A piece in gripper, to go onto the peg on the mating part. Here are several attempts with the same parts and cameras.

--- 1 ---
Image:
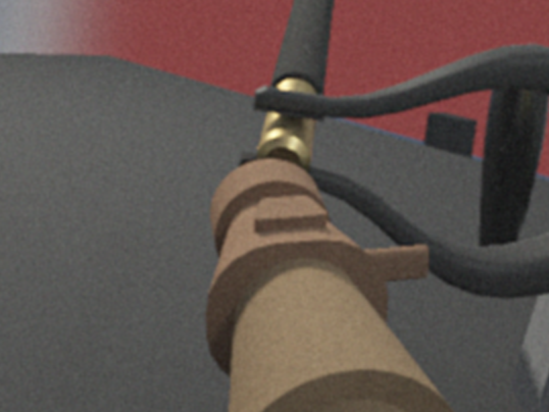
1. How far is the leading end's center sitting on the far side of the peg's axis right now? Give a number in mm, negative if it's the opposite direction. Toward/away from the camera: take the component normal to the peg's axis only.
-6.4

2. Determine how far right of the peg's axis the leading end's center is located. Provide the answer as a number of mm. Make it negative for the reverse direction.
-1.4
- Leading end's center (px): (265, 210)
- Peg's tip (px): (282, 164)
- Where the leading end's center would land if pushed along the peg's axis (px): (281, 135)
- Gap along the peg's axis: 35.3 mm

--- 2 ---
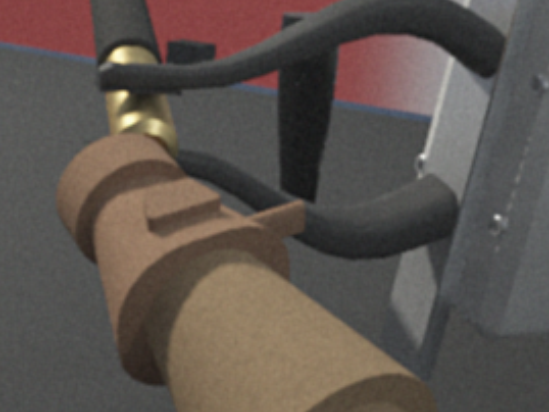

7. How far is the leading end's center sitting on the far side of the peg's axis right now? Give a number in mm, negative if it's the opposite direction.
-2.3

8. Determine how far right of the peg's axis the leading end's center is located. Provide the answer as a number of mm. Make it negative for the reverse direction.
-6.3
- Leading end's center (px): (113, 186)
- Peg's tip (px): (146, 153)
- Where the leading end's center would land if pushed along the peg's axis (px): (109, 148)
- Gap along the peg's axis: 14.0 mm

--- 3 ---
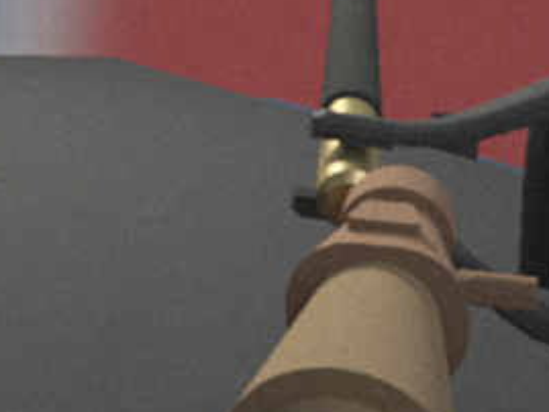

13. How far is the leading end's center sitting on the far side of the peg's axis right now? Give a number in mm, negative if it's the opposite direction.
2.0

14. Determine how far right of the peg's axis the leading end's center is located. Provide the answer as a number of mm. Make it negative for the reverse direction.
9.1
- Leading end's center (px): (400, 217)
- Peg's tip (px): (348, 204)
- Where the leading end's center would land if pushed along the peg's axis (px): (399, 213)
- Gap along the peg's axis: 1.5 mm

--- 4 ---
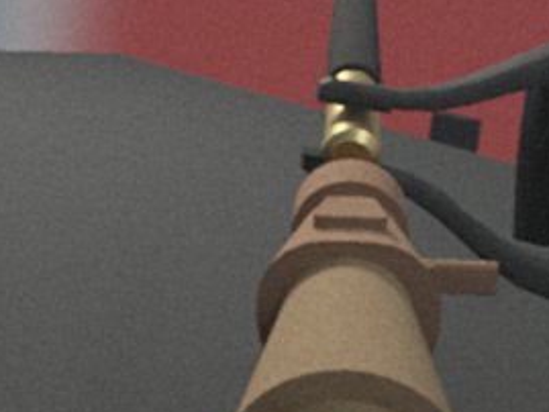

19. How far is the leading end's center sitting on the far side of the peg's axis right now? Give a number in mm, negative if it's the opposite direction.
0.0

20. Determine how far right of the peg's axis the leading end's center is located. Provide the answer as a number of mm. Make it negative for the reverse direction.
0.0
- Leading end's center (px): (350, 210)
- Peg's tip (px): (351, 159)
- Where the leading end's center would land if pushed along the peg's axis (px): (351, 159)
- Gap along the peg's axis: 22.7 mm
